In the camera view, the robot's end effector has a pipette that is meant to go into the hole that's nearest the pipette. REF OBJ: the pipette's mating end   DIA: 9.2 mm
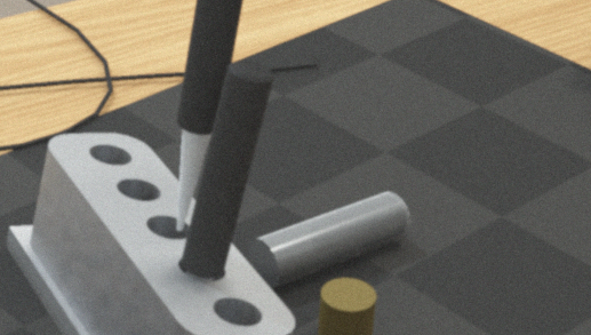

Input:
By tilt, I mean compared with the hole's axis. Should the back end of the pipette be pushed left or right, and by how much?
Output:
Right, 3°
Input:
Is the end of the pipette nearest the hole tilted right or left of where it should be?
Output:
right
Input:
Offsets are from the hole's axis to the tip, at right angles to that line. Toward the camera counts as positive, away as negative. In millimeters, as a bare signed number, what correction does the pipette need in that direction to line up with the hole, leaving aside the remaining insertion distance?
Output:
-1.9
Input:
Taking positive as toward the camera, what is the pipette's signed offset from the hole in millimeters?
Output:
+1.9 mm
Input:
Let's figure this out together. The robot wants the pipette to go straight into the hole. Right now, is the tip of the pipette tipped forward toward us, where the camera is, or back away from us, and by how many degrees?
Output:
Back away from us, 2 degrees.
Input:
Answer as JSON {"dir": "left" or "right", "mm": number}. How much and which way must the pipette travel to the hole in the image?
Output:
{"dir": "left", "mm": 3.3}
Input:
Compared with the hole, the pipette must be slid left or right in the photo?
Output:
Left
